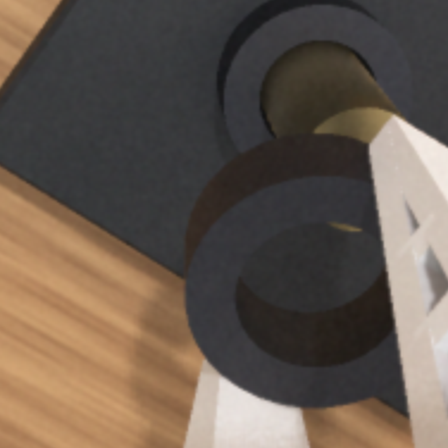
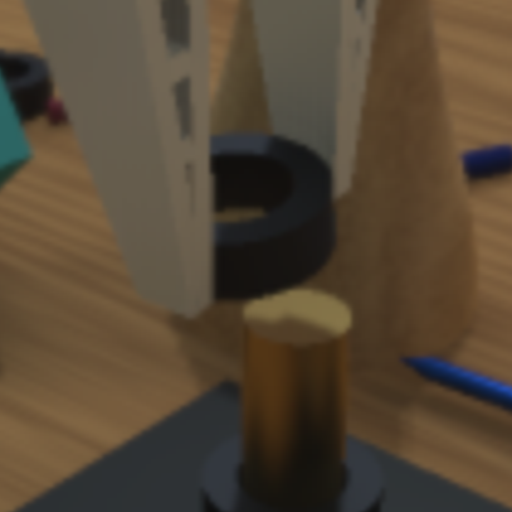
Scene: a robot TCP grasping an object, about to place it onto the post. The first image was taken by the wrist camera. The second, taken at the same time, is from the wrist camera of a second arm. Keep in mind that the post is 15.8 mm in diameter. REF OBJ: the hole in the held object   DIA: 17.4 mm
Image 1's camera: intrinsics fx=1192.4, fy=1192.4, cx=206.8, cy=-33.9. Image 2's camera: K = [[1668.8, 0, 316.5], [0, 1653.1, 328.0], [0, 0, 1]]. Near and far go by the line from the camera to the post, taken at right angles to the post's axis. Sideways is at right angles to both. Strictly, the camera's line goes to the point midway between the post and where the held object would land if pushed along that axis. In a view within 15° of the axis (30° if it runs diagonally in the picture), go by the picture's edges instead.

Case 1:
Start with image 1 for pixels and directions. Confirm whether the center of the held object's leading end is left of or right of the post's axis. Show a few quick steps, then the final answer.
Leading end at [310, 244], post at [362, 170]
Gap along the axis ≈ 13.1 mm
Pushed straight on, it lands at [291, 198]
Its miss has a component of 76.2 px left
Scale that way ≈ 8.29 px/mm
Offset = 76.2 / 8.29 = 9.2 mm
Answer: left
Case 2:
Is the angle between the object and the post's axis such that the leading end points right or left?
right
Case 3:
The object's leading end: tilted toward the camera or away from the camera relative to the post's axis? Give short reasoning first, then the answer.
Leading end at [310, 244]
10 mm back along its center line: [320, 298]
If it were straight, that would be at [328, 286]
The difference has a component of 7.4 px away from the camera
At about 8.98 px/mm, that's 7.4 / 8.98 = 0.8 mm
Its back end leans asin(0.8 / 10) = 5° that way, so its leading end points toward the camera
Answer: toward
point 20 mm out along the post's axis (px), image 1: [404, 239]
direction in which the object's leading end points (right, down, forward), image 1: [-0.01, -0.32, 0.95]
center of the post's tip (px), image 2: [297, 316]
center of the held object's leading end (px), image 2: [236, 244]
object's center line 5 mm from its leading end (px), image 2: [233, 214]
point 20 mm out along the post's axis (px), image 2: [301, 192]
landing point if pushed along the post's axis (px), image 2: [235, 324]
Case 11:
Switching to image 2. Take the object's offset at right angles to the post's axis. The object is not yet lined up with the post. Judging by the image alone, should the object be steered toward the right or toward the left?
Toward the right
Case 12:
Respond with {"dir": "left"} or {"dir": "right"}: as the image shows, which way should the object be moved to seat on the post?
{"dir": "right"}
